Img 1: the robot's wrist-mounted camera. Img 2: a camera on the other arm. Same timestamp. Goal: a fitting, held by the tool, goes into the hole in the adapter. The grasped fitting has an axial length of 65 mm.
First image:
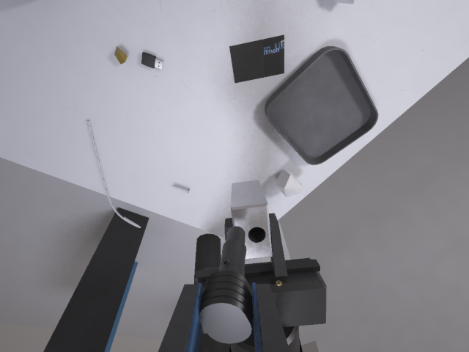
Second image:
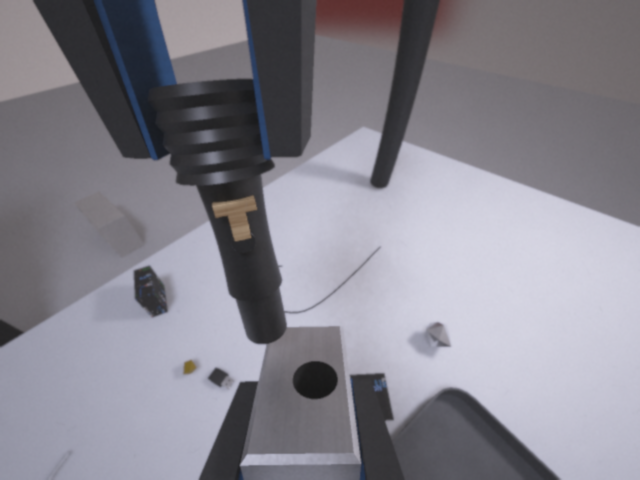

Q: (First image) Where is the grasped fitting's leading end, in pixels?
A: (236, 233)
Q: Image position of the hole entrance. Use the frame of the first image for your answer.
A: (256, 234)
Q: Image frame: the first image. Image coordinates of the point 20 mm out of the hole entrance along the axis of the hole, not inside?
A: (259, 250)
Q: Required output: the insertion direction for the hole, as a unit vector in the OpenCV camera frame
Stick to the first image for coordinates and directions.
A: [0.02, -0.30, 0.95]
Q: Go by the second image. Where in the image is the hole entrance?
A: (315, 378)
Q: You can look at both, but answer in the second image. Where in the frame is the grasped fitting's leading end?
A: (267, 329)
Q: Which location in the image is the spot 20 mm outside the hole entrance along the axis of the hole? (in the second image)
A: (313, 325)
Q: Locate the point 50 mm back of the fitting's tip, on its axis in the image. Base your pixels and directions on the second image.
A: (225, 163)
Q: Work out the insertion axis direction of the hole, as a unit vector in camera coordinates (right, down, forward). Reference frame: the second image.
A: [0.02, 0.90, 0.44]
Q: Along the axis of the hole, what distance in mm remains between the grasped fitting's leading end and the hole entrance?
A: 10.7 mm
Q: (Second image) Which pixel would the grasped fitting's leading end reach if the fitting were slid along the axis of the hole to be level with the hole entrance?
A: (270, 355)
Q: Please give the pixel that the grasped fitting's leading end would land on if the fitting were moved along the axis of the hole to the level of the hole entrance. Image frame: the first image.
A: (236, 226)
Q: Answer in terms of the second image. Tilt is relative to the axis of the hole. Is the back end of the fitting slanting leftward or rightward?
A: It slants leftward.
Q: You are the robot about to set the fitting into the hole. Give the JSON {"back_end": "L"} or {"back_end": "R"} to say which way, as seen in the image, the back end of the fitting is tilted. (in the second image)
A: {"back_end": "L"}
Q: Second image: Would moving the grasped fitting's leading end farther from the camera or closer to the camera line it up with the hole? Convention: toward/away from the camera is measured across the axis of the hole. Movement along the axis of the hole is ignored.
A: closer
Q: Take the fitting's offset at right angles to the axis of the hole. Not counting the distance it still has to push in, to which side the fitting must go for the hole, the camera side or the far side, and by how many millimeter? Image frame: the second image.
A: To the camera side, 11.4 mm.
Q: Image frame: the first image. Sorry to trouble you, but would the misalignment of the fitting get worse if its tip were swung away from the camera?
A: No
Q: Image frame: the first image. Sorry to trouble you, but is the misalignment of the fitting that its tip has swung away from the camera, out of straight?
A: No
